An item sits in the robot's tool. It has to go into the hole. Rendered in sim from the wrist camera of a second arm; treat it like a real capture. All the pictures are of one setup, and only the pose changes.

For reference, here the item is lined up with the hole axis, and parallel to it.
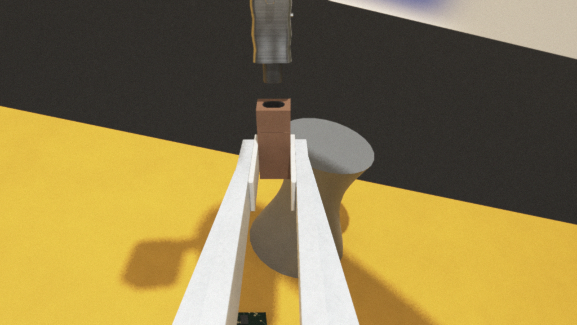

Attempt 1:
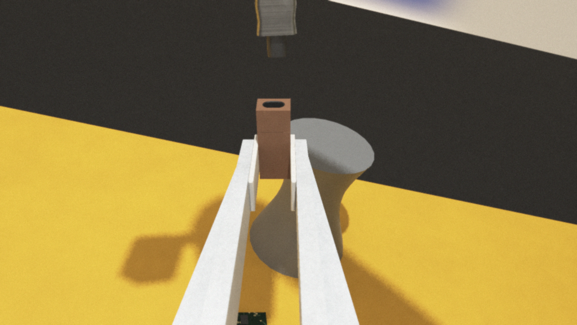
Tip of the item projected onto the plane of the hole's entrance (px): (278,101)
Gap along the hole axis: 13.6 mm
